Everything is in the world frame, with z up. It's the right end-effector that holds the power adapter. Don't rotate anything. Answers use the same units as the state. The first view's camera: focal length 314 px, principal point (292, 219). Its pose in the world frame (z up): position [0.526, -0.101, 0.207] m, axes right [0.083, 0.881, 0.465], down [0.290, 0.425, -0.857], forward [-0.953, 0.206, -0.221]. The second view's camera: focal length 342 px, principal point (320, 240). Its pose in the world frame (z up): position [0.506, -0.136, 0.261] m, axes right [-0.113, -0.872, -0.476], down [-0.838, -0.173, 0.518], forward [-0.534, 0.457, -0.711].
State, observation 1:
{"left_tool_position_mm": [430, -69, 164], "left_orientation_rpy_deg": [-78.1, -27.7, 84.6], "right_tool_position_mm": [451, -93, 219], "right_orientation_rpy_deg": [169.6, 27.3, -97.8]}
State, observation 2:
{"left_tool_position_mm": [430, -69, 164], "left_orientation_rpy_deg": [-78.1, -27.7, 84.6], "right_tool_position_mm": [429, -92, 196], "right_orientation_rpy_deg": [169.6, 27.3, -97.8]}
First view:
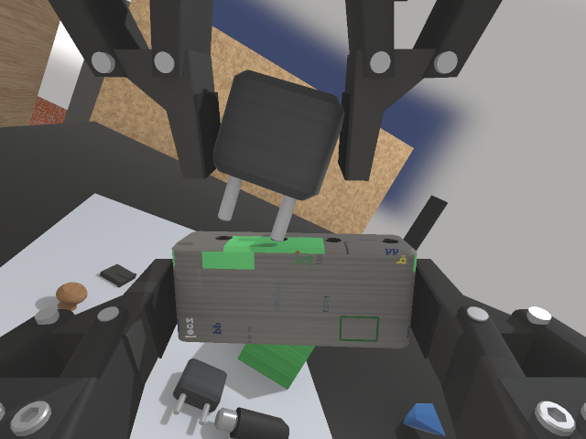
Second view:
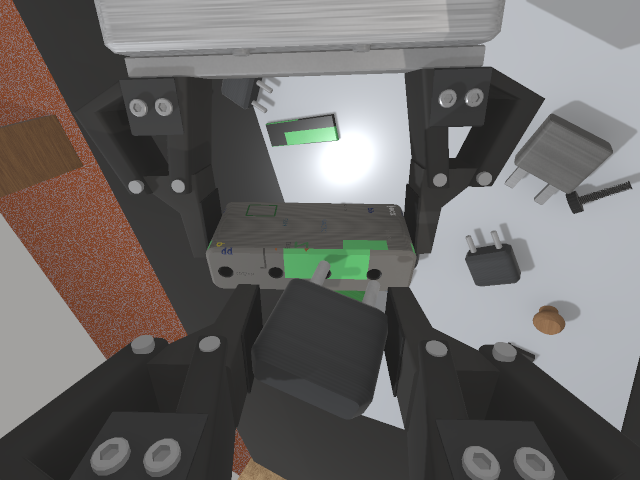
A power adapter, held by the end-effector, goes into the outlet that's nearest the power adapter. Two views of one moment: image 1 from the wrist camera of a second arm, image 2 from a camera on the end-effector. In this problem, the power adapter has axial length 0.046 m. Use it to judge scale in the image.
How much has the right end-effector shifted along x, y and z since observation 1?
[-22, 1, -23]

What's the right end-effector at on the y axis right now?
-92
